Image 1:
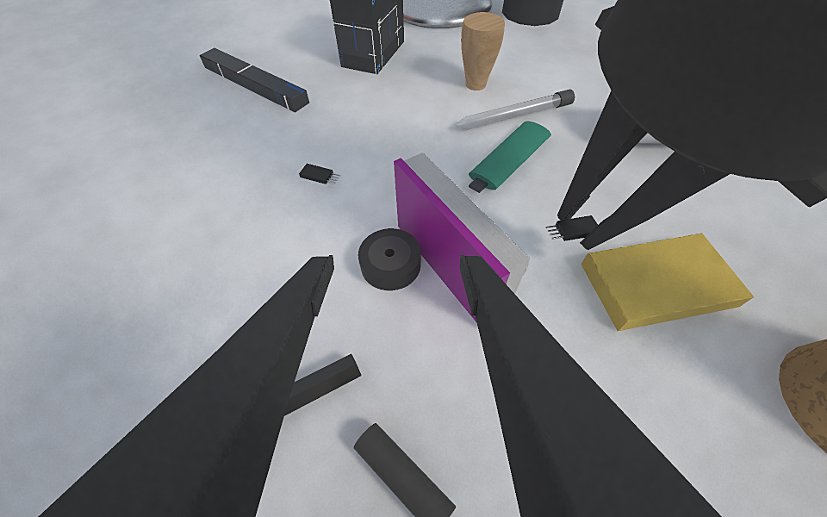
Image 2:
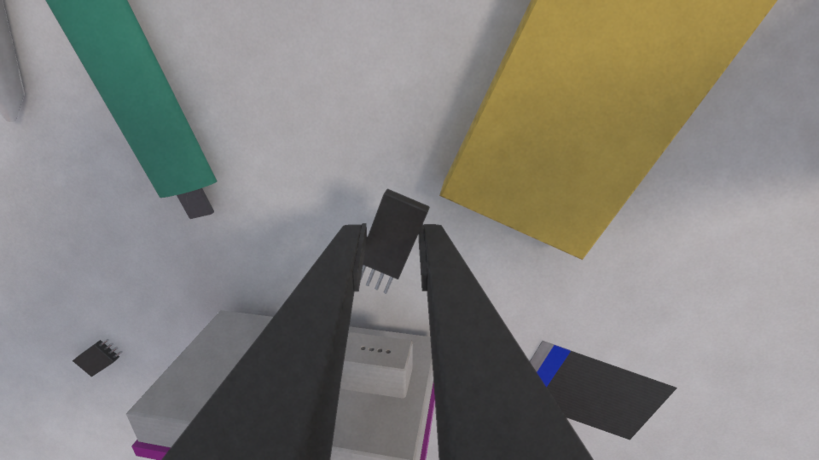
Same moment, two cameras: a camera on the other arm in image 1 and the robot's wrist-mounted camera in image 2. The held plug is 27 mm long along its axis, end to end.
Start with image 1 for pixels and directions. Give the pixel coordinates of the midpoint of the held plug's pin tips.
(549, 232)
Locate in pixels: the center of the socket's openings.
(513, 254)
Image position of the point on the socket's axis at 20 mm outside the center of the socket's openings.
(542, 237)
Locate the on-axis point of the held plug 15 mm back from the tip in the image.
(575, 228)
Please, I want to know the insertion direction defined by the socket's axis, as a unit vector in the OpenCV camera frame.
[-0.84, 0.45, -0.30]
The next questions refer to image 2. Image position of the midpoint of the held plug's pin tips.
(371, 286)
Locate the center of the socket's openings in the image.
(375, 349)
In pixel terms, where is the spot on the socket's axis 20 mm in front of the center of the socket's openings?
(373, 294)
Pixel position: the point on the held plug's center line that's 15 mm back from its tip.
(390, 240)
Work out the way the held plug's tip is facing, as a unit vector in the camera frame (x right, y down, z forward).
[-0.35, 0.82, 0.45]
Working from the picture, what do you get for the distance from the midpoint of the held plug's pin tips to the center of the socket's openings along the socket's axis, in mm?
24
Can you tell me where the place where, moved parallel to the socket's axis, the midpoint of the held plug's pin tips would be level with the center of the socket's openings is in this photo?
(375, 354)
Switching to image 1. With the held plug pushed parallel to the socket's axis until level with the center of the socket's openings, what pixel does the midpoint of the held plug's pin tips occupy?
(514, 253)
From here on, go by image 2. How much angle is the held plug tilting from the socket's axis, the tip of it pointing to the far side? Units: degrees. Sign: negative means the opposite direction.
3.3
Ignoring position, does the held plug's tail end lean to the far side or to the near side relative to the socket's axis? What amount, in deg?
3.3° to the near side
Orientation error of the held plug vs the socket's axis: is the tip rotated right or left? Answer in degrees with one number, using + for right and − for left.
-20.0
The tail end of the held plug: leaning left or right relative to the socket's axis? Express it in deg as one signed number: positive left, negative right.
-20.0
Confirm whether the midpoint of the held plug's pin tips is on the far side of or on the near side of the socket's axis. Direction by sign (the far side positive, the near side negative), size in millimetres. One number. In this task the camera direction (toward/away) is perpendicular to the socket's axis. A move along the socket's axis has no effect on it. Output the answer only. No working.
-2
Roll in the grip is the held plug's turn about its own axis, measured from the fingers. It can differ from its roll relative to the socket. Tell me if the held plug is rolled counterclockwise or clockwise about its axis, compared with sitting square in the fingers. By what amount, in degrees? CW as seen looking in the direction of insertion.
11.7° clockwise
